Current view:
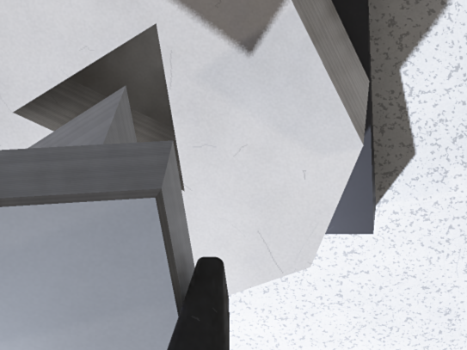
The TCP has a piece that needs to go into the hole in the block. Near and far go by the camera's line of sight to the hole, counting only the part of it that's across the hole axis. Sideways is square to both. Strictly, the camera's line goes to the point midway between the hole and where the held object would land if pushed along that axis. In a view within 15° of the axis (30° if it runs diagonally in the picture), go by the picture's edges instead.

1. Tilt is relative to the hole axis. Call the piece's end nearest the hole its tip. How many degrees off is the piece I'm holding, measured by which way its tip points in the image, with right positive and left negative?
-5°

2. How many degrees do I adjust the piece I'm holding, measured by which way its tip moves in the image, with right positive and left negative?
5°

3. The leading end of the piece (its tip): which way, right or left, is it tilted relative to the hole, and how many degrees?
Left, 5°

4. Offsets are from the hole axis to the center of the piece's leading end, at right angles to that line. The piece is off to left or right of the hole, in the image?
Right

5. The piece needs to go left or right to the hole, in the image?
Left
